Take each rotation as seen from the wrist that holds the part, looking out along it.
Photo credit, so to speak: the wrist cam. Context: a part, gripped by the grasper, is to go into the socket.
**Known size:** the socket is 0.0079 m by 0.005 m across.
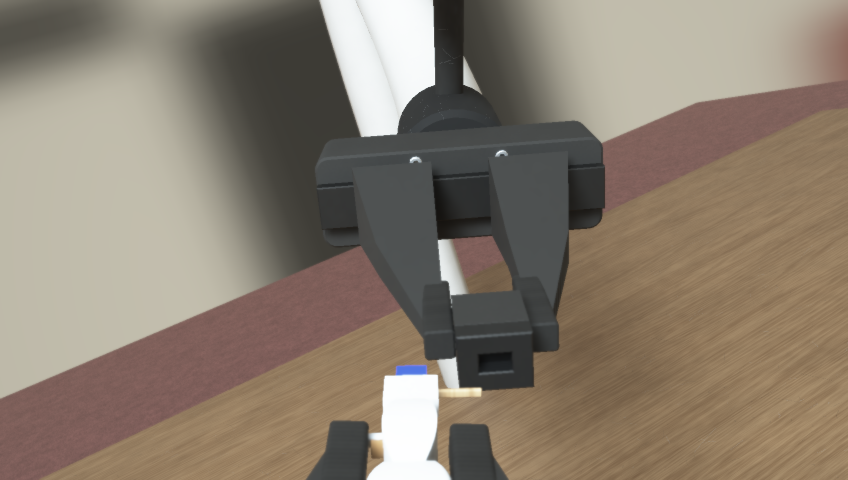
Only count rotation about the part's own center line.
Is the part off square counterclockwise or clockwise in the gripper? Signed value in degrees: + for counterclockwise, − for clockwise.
4
